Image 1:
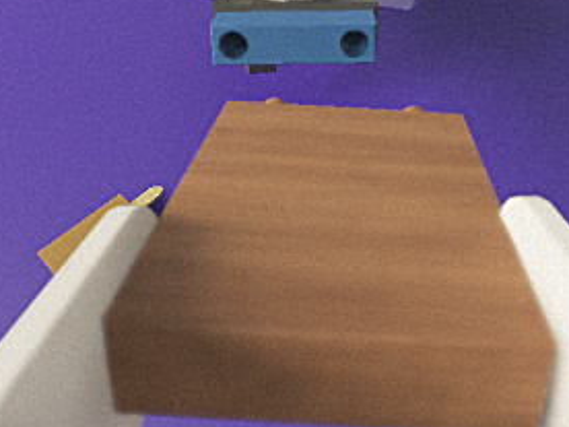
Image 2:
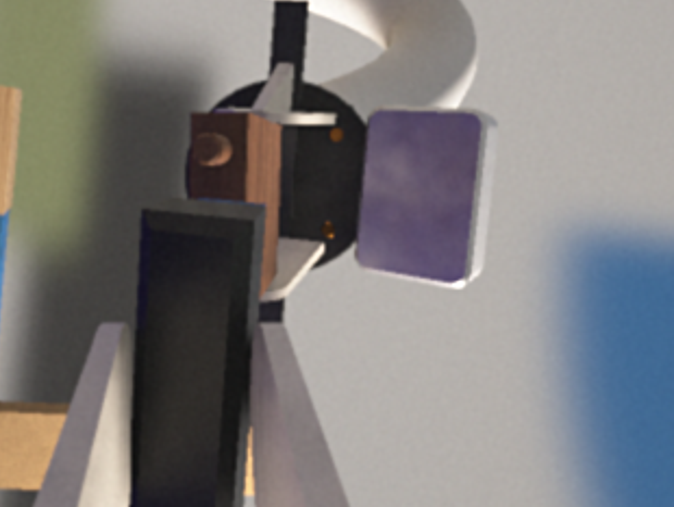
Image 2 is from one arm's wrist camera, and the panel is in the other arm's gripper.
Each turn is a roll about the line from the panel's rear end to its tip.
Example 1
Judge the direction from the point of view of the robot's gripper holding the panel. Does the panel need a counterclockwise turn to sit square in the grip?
yes
